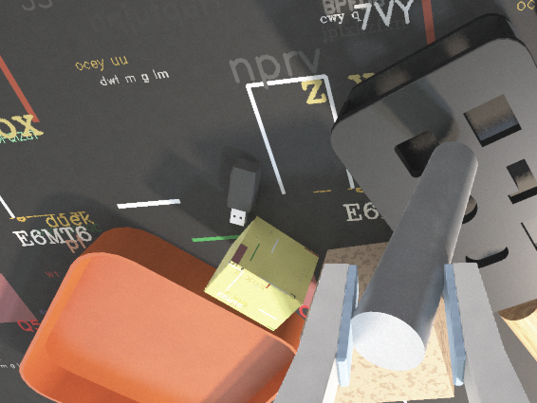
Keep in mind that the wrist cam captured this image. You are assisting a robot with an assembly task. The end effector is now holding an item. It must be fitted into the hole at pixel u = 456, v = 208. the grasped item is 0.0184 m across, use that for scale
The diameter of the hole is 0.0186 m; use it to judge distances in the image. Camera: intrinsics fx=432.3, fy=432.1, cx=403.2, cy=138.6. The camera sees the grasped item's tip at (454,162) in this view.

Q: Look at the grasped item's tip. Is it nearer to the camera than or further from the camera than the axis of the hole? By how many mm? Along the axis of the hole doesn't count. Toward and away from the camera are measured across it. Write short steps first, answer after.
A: Tip at (454,162), hole at (456,208)
Gap along the axis ≈ 8.5 mm
Pushed straight in, it lands at (453,151)
Its miss has a component of 56.6 px nearer to the camera
Scale that way ≈ 1.98 px/mm
Offset = 56.6 / 1.98 = 28.6 mm
Answer: 28.6 mm nearer

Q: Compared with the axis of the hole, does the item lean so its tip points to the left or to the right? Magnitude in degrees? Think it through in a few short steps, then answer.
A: Tip at (454,162)
50 mm back along its center line: (422,244)
If it were straight, that would be at (459,251)
The difference has a component of 36.8 px to the left
At about 3.45 px/mm, that's 36.8 / 3.45 = 10.7 mm
Its rear end leans asin(10.7 / 50) = 12° that way, so its tip points to the right
Answer: 12 deg right

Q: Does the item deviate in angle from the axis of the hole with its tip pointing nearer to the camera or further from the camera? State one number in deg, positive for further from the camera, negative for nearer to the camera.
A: +2

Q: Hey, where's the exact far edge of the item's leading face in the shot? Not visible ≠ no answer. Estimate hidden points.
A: (455,182)

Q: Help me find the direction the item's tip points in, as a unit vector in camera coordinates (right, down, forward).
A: [0.28, -0.43, 0.85]

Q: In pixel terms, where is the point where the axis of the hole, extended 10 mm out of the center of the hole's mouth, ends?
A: (457,222)

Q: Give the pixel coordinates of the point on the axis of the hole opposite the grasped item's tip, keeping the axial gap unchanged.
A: (456,220)

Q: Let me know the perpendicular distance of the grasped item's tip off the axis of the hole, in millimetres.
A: 28.6
